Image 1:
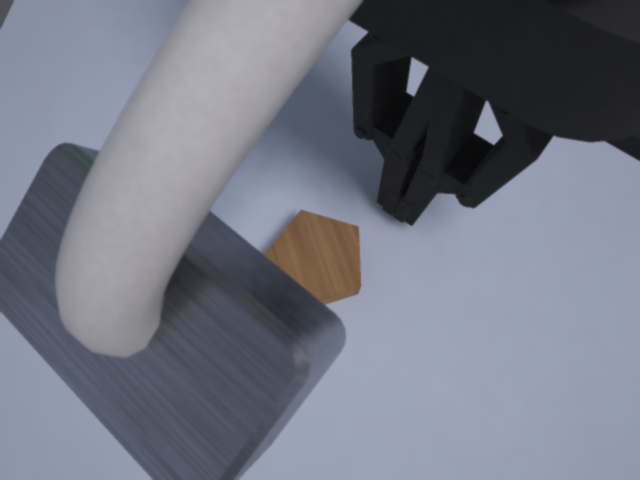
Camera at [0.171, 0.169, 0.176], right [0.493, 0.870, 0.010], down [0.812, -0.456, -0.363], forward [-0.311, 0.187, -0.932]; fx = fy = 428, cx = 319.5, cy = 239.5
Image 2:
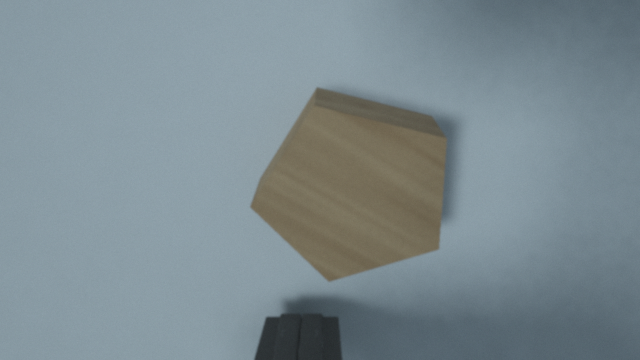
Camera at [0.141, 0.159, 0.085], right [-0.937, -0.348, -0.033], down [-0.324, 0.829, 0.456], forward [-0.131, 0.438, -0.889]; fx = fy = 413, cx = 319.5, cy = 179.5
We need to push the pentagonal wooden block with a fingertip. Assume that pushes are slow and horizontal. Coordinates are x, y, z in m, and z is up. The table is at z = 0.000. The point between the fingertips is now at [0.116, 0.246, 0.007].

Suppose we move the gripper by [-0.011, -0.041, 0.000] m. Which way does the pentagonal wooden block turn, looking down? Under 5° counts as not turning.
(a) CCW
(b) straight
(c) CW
a
